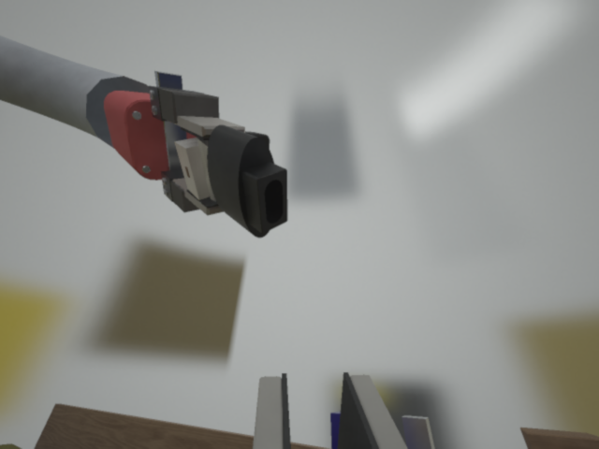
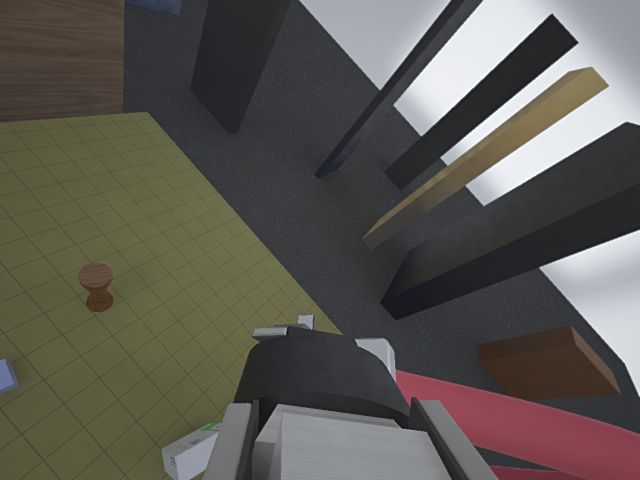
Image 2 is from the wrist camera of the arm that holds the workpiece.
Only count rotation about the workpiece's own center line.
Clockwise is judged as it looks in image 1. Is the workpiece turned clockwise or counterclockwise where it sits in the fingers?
Counterclockwise
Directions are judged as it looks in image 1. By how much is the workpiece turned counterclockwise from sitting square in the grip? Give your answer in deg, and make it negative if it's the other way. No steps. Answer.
10
